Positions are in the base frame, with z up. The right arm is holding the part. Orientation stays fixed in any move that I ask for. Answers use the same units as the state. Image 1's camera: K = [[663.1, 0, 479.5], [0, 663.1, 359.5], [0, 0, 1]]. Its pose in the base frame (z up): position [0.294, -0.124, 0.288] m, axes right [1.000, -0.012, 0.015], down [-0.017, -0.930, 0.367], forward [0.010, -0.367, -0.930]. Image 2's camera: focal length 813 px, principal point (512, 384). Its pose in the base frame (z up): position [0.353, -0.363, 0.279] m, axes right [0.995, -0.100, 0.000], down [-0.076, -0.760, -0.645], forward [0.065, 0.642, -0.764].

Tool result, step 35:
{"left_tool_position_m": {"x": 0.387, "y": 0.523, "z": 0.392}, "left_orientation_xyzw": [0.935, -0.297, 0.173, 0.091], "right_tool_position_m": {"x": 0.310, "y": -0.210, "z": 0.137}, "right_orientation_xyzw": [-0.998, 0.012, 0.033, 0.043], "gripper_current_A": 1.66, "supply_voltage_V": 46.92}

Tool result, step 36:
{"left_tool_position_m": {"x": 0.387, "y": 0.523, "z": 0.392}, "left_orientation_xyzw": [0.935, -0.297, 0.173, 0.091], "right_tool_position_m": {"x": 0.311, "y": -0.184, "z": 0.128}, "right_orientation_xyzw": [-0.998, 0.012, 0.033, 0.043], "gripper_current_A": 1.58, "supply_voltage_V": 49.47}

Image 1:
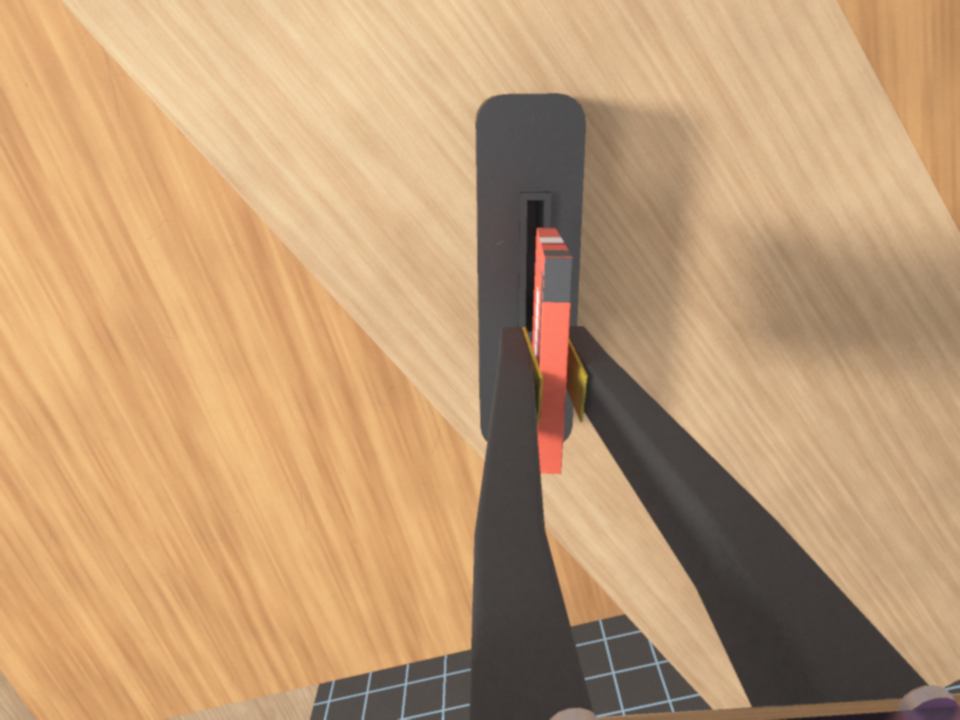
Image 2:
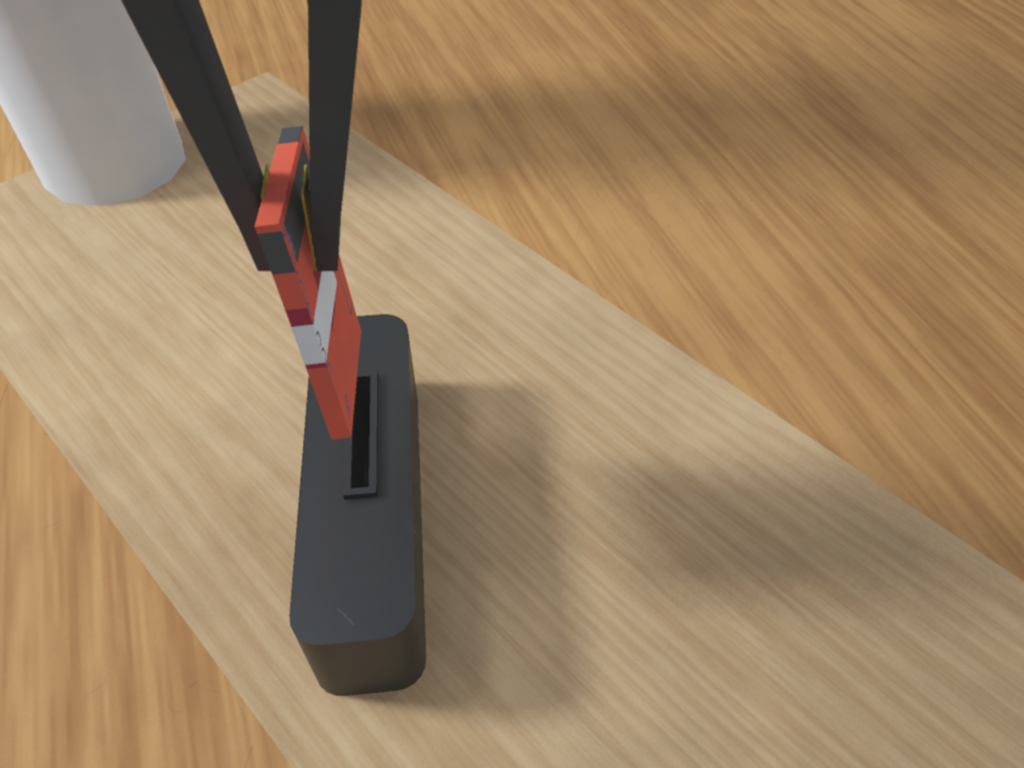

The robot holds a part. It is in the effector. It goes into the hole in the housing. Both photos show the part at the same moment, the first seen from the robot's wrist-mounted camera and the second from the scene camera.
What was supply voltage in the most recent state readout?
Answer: 49.47 V
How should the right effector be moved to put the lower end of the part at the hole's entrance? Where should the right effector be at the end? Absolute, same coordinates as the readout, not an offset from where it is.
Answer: {"x": 0.311, "y": -0.179, "z": 0.097}
